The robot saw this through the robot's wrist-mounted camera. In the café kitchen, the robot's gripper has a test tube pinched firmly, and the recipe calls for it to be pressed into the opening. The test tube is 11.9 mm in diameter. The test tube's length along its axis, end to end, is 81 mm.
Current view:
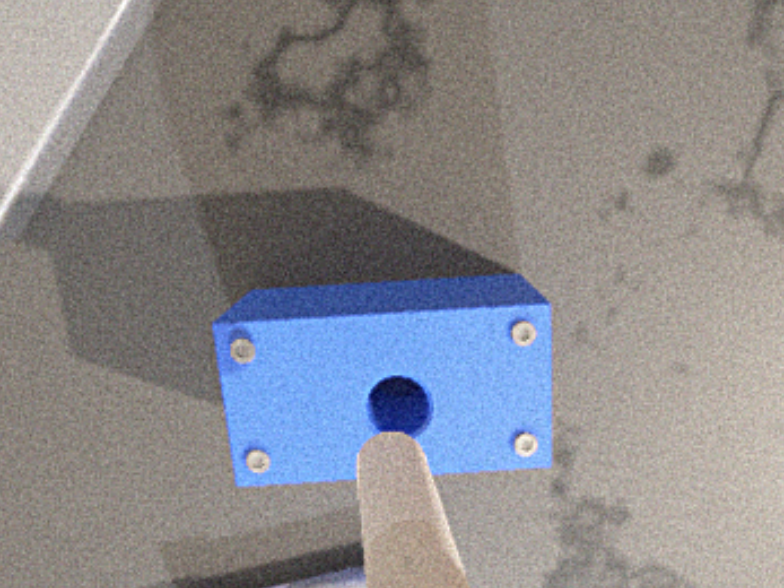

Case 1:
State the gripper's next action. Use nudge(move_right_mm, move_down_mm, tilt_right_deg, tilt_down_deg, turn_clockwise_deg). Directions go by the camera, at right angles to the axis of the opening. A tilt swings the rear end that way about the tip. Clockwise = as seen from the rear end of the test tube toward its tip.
nudge(1.0, -0.8, -5, 0, 0)
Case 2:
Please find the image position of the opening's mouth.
(397, 407)
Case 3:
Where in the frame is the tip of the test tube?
(390, 463)
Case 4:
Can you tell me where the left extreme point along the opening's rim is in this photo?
(366, 407)
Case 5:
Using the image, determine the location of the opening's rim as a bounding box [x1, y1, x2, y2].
[366, 376, 429, 438]
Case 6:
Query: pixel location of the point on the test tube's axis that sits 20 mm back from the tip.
(399, 505)
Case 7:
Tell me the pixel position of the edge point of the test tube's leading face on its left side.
(358, 465)
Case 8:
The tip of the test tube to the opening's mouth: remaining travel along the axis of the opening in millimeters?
Hard to tell from nearly end-on: about 23 to 42 mm. A side view would settle it.
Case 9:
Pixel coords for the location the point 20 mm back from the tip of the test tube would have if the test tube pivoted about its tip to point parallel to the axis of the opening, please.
(389, 505)
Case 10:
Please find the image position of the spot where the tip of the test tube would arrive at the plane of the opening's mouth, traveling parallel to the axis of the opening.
(392, 411)
